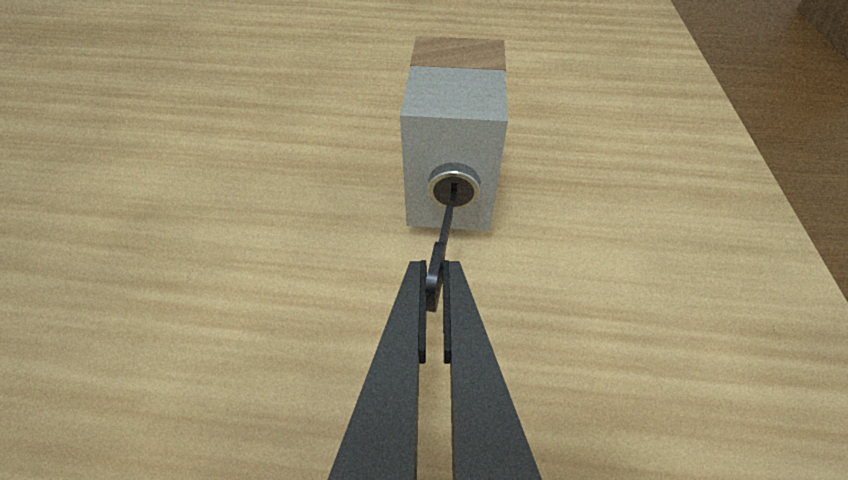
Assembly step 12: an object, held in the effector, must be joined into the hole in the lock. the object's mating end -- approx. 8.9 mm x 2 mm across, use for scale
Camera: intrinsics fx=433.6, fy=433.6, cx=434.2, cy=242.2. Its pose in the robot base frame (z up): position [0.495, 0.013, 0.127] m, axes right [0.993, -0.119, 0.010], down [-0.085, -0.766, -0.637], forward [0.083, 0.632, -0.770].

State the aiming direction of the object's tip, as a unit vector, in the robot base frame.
[0.29, 0.96, 0.02]

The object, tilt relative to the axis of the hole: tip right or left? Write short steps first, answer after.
Tip at (450, 207)
30 mm back along its center line: (435, 278)
If it were straight, that would be at (445, 278)
The difference has a component of 10.0 px left
At about 3.27 px/mm, that's 10.0 / 3.27 = 3.1 mm
Its tail end leans asin(3.1 / 30) = 6° that way, so its tip points right
Final answer: right

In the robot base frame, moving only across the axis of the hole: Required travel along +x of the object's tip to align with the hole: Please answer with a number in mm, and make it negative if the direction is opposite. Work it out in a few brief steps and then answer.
Move right ≈ 0.7 mm, along [0.98, -0.19, -0.01]
Move farther from the camera ≈ 0.4 mm, along [-0.01, 0.00, -1.00]
x: 0.7 × 0.98 + 0.4 × -0.01 = 0.7 mm
Final answer: 0.7

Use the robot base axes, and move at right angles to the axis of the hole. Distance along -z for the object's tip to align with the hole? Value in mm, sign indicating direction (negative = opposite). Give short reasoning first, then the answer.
Move right ≈ 0.7 mm, along [0.98, -0.19, -0.01]
Move farther from the camera ≈ 0.4 mm, along [-0.01, 0.00, -1.00]
z: 0.7 × -0.01 + 0.4 × -1.0 = -0.4 mm
Final answer: 0.4

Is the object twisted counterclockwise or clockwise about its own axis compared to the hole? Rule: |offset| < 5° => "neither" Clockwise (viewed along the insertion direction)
neither

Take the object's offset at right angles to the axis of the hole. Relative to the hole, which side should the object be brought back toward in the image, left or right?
Right

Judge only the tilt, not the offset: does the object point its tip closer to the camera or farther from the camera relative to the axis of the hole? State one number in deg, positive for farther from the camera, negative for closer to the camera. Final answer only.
-1

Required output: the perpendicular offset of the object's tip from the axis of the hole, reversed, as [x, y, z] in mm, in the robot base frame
[0.7, -0.1, -0.4]
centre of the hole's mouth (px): (453, 192)
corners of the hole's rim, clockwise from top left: (451, 182), (457, 182), (456, 201), (450, 201)
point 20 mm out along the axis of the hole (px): (450, 233)
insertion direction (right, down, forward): [0.07, -0.77, 0.64]
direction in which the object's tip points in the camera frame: [0.18, -0.77, 0.61]
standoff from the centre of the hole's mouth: 8.3 mm
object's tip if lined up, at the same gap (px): (452, 208)
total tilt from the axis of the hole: 6°
